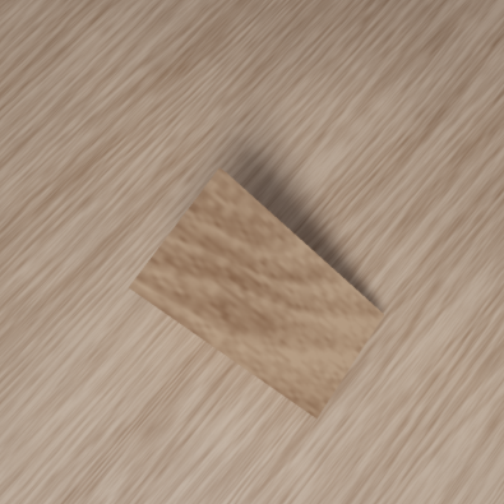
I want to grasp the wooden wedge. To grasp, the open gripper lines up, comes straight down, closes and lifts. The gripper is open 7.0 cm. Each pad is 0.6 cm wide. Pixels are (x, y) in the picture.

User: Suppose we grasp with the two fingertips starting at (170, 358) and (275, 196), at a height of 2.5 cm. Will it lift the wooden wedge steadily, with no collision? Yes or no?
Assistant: Yes
